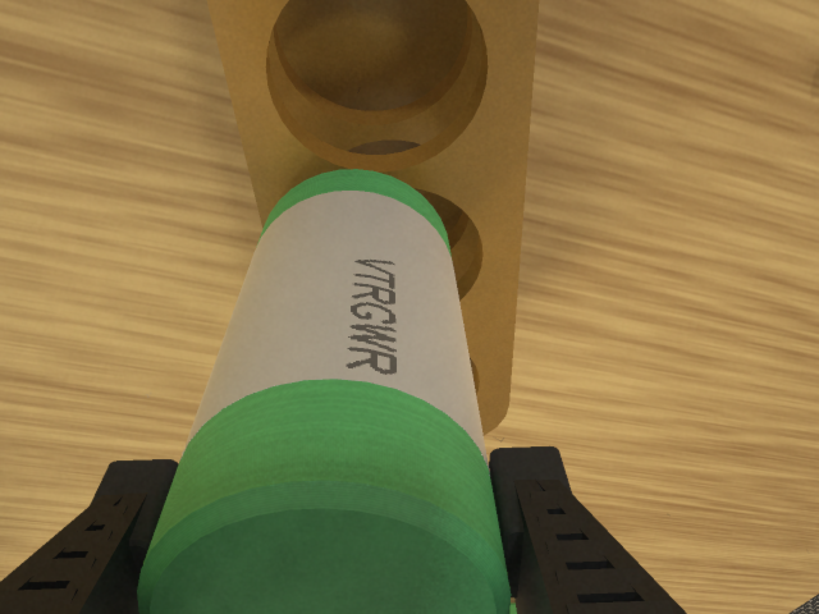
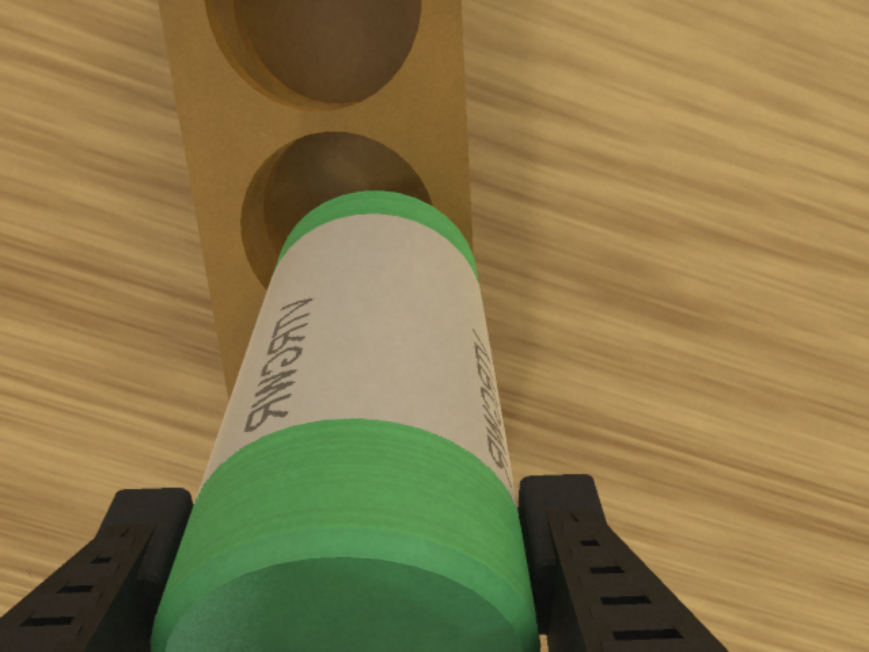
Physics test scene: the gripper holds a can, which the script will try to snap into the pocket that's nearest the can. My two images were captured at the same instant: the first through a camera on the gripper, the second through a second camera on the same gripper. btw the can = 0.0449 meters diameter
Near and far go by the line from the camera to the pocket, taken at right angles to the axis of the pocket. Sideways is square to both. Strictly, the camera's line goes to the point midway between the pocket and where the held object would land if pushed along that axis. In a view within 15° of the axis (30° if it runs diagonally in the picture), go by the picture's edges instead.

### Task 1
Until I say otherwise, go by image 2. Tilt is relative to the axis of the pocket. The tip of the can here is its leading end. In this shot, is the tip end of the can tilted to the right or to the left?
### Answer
It's tilted to the left.
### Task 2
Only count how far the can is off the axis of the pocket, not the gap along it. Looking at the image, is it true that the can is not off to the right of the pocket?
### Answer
No
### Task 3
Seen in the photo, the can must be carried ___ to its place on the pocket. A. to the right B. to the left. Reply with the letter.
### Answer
B
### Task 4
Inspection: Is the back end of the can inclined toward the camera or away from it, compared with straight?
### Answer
The back end is inclined 9° away from the camera.
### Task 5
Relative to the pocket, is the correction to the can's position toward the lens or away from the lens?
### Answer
Toward the lens
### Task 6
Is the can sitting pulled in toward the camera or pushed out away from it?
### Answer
Pushed out away from the camera, 4 mm.
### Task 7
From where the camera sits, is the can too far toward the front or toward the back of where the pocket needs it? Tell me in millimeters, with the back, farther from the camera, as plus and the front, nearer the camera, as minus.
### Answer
+4 mm
